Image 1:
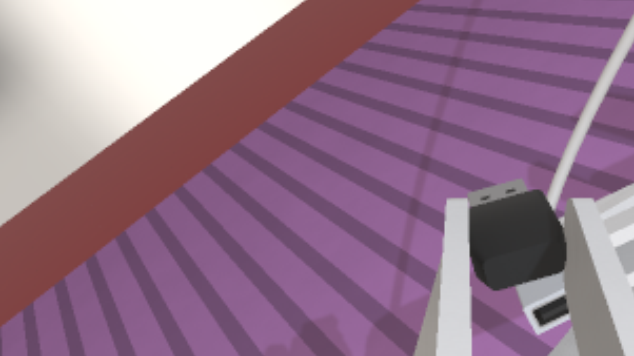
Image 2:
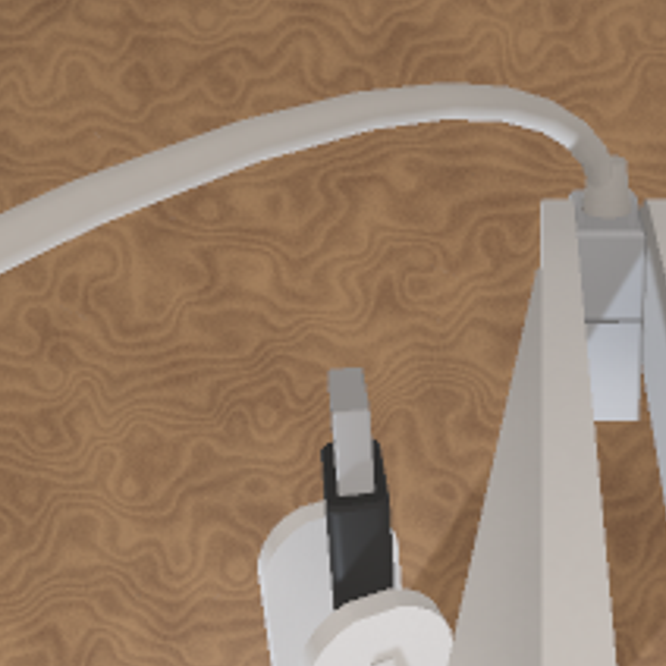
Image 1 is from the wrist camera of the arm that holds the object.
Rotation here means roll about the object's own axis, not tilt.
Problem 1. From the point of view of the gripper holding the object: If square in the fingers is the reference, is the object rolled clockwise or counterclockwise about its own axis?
counterclockwise
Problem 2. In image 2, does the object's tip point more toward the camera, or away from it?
toward
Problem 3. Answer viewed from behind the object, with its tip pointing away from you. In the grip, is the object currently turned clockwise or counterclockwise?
counterclockwise
